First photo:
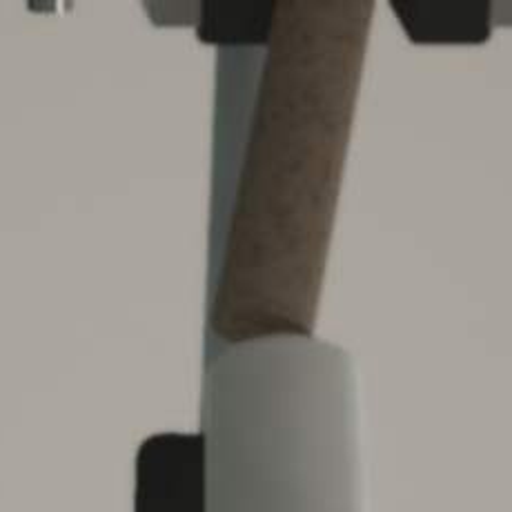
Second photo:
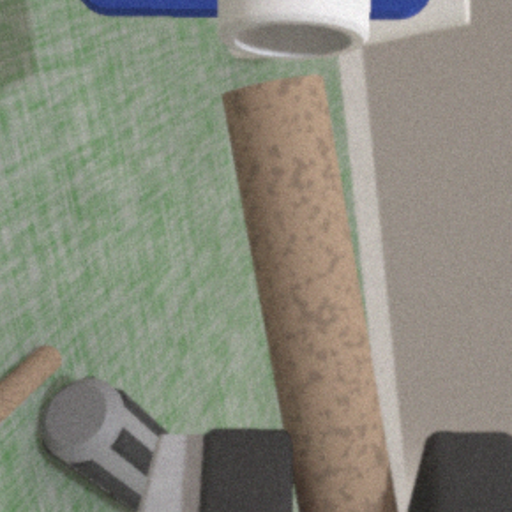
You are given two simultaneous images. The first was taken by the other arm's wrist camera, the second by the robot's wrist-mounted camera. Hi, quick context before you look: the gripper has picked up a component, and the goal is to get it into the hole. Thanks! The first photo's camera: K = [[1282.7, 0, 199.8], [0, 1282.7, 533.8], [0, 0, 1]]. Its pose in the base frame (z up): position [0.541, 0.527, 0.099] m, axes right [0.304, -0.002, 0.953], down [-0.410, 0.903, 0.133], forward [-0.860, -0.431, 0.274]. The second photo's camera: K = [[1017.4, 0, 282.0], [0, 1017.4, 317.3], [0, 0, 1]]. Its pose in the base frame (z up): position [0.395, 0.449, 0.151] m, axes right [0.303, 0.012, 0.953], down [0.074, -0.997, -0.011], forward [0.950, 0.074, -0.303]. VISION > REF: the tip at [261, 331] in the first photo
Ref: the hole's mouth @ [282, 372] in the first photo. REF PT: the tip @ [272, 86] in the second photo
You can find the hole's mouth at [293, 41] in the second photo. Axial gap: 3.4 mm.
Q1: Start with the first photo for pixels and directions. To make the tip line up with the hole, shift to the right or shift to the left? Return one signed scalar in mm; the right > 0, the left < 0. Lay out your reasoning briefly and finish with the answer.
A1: Tip at [261, 331], hole at [282, 372]
Gap along the axis ≈ 3.4 mm
Pushed straight in, it lands at [261, 372]
Its miss has a component of 20.8 px to the left
Scale that way ≈ 13.6 px/mm
Offset = 20.8 / 13.6 = 1.5 mm
So: 1.5
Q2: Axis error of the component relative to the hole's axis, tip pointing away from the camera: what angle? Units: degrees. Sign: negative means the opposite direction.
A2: 6
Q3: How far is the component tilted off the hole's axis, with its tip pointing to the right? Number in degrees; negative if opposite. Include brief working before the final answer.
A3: Tip at [261, 331]
20 mm back along its center line: [307, 99]
If it were straight, that would be at [256, 115]
The difference has a component of 50.4 px to the right
At about 12.62 px/mm, that's 50.4 / 12.62 = 4.0 mm
Its tail end leans asin(4.0 / 20) = 12° that way, so its tip points to the left
So: -12
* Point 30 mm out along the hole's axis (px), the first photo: [274, 50]
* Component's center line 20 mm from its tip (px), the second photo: [318, 345]
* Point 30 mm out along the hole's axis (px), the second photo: [287, 440]
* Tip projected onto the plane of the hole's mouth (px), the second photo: [272, 41]
